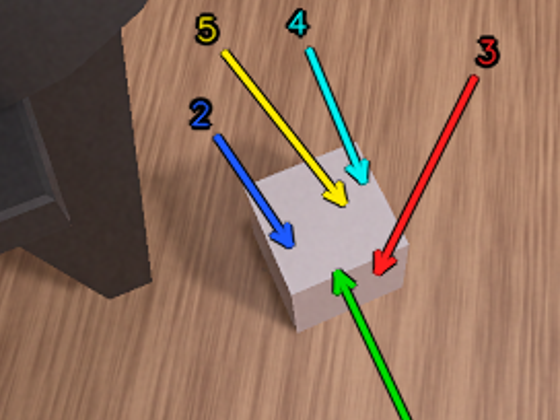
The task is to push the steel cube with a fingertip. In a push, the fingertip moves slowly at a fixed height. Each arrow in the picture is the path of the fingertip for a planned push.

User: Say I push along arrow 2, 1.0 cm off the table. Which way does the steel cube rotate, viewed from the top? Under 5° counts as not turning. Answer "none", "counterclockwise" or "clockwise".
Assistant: counterclockwise
